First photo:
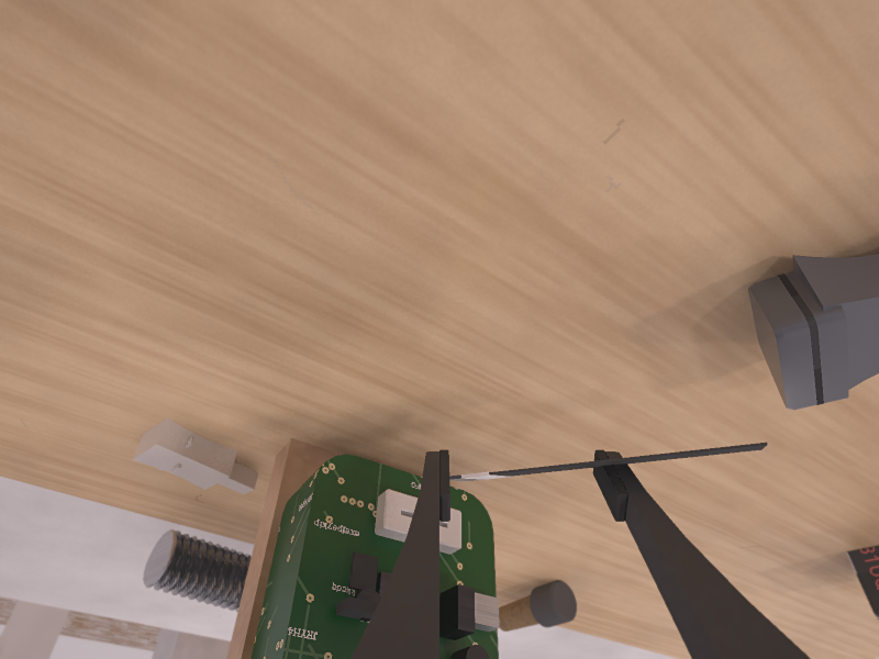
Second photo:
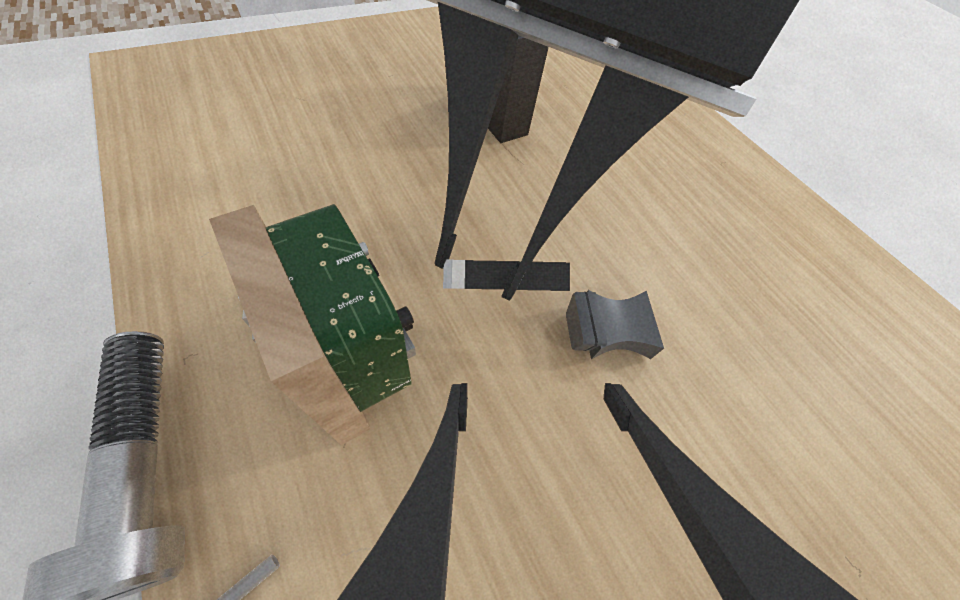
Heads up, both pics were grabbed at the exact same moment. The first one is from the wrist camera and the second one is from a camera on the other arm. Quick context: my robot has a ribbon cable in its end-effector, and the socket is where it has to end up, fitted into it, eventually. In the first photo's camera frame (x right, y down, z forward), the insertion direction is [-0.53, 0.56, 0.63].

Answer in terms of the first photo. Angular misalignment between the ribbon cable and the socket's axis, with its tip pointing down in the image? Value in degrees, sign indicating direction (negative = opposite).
-25.5
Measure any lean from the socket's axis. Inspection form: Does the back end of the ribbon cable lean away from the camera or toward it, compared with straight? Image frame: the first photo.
The back end leans 22.4° away from the camera.
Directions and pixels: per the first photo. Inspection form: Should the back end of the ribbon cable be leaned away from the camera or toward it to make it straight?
The back end should be leaned 22.4° toward the camera.
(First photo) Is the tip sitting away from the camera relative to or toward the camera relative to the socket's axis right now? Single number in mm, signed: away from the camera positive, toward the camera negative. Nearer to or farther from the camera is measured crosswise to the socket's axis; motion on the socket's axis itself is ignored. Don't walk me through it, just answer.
-11.1
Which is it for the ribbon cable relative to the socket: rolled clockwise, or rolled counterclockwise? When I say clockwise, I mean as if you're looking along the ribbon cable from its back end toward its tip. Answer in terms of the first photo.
Counterclockwise
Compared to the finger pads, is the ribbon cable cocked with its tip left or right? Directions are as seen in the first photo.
Left
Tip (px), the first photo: (456, 479)
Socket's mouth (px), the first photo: (425, 518)
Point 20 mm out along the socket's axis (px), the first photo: (468, 489)
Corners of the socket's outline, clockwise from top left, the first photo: (401, 509), (447, 523), (447, 527), (401, 513)
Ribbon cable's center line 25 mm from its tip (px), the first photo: (571, 466)
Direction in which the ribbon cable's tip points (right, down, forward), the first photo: [-0.90, 0.20, 0.38]
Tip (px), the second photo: (443, 273)
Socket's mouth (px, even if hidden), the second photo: (394, 324)
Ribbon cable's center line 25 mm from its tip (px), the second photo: (496, 275)
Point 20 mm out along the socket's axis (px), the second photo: (434, 305)
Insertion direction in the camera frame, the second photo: [-0.84, 0.41, -0.34]
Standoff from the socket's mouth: 30.8 mm
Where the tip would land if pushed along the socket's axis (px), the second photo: (382, 301)
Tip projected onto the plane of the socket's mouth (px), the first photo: (388, 527)
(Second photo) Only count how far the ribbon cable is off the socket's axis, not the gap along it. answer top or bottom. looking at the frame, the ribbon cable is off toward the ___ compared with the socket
top
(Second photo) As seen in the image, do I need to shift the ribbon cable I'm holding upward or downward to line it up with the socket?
downward
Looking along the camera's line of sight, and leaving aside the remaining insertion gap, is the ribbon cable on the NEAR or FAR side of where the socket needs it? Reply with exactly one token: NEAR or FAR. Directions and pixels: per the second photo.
FAR
